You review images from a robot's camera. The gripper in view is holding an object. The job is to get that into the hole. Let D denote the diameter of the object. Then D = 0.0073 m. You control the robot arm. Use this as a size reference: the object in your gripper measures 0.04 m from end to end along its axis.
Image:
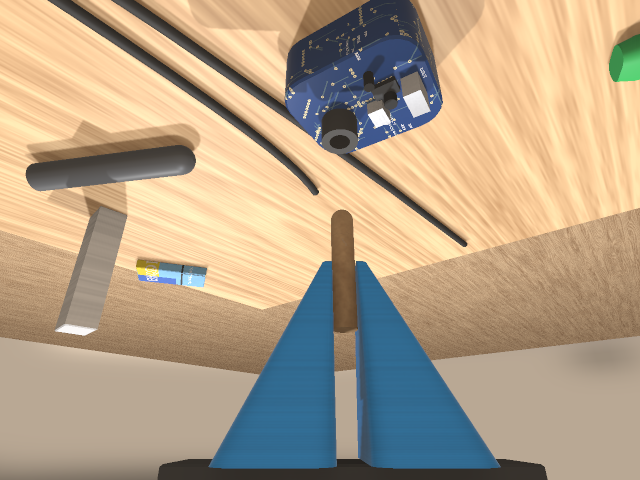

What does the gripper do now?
It's lined up and straight, so slide it straight in.

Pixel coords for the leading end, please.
(341, 211)

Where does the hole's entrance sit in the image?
(339, 142)

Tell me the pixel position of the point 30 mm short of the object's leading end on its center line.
(344, 297)

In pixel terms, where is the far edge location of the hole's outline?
(340, 148)

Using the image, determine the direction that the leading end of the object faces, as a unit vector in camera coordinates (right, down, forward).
[0.00, -0.89, 0.45]

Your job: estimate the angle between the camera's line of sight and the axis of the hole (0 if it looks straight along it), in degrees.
48.8°

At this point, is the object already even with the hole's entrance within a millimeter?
no

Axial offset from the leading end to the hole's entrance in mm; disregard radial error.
30 mm

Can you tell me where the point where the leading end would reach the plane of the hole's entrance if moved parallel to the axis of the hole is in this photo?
(339, 142)
